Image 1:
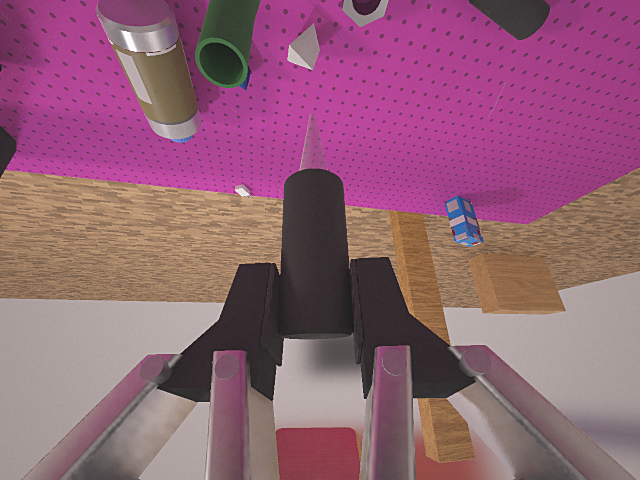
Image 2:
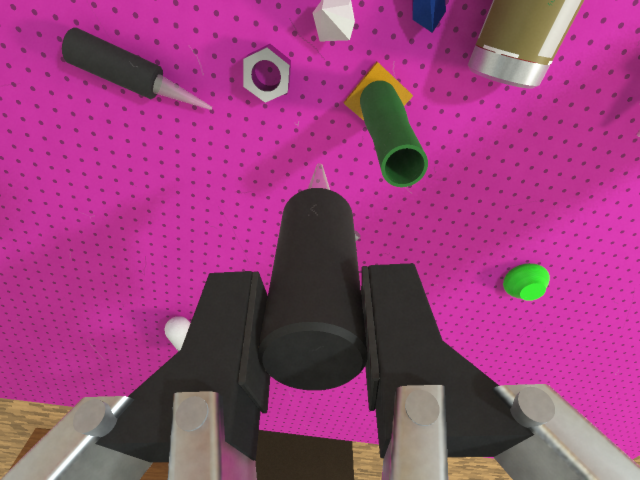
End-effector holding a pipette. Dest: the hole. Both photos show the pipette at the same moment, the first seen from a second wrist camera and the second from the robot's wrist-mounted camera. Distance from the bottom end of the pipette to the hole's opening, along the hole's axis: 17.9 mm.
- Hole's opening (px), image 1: (221, 65)
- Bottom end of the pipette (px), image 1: (312, 115)
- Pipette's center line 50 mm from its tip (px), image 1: (314, 231)
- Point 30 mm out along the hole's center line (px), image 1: (210, 121)
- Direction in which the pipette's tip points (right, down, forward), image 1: [-0.02, -0.91, 0.42]
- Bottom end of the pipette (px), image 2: (319, 166)
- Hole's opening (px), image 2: (404, 166)
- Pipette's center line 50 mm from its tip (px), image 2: (316, 255)
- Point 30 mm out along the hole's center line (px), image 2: (419, 205)
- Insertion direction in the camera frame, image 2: [0.02, -0.60, 0.80]
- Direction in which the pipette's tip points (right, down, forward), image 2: [0.02, -0.60, 0.80]
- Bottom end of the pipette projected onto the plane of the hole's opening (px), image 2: (320, 146)
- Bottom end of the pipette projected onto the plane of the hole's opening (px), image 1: (312, 84)

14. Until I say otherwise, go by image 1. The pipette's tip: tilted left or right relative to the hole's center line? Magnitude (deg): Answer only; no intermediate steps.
0 degrees

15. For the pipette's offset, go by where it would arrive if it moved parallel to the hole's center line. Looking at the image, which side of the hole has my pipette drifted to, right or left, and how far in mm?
Right, 35.4 mm

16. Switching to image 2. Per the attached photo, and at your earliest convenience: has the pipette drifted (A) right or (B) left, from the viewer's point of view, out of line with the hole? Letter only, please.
B

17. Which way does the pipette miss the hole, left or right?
left
